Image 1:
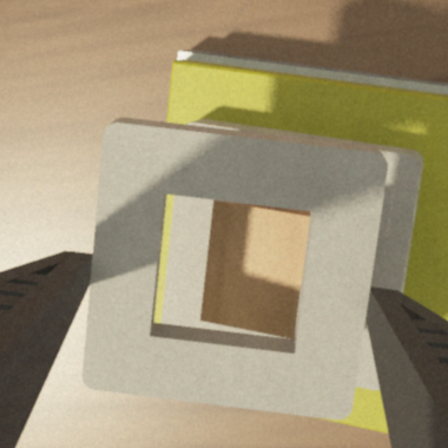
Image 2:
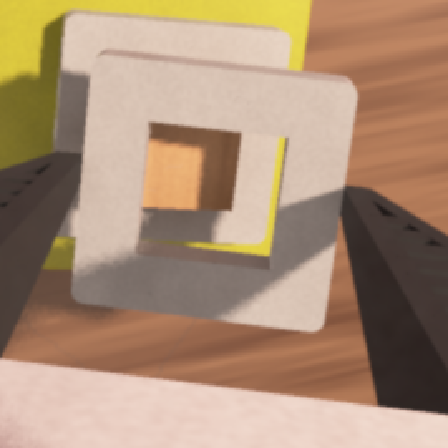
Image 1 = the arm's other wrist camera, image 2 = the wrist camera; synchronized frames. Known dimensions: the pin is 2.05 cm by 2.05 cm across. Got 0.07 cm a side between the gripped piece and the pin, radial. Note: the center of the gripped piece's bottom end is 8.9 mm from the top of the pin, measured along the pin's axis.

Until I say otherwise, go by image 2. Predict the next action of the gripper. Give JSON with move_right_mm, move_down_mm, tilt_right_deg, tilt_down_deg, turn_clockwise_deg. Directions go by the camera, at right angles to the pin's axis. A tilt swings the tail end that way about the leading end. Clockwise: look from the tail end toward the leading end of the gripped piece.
{"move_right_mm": -3.5, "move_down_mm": -3.4, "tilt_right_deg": 13, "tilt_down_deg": 1, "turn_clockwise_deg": 0}

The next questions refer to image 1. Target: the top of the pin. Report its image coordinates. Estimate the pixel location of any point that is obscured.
(267, 272)

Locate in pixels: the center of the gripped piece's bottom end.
(231, 263)

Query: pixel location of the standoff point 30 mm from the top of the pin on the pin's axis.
(215, 325)

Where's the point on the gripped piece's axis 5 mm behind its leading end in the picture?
(230, 272)

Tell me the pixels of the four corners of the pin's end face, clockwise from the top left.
(213, 200), (338, 221), (321, 345), (199, 320)

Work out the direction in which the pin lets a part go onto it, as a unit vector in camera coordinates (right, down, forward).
[0.29, -0.18, 0.94]

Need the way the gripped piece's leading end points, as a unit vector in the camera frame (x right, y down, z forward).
[0.06, -0.21, 0.98]

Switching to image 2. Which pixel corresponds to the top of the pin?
(181, 151)

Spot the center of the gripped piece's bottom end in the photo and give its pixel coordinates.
(211, 185)

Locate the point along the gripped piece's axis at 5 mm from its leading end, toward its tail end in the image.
(210, 193)

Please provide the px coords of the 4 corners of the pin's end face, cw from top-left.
(127, 88), (246, 97), (232, 211), (116, 205)

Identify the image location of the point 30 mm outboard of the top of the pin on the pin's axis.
(216, 208)

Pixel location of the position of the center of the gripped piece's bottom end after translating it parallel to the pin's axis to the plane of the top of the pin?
(201, 169)

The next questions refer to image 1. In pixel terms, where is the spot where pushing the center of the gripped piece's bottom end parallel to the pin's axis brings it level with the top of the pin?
(246, 250)

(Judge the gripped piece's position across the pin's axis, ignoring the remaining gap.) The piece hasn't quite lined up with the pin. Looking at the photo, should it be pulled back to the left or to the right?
It should be pulled back to the right.

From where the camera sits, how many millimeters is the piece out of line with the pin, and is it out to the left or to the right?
3.5 mm, to the left
